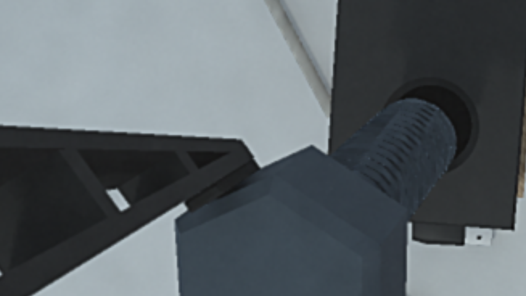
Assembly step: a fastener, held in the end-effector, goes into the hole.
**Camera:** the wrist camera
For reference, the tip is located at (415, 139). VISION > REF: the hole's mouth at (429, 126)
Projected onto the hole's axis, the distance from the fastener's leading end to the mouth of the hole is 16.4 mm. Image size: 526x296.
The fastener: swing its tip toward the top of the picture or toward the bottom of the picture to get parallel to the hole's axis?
down
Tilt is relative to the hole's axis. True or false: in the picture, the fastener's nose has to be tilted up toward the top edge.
False
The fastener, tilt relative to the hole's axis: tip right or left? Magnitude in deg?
right, 9.8°
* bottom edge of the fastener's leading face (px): (418, 176)
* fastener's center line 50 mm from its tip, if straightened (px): (377, 173)
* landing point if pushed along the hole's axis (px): (423, 131)
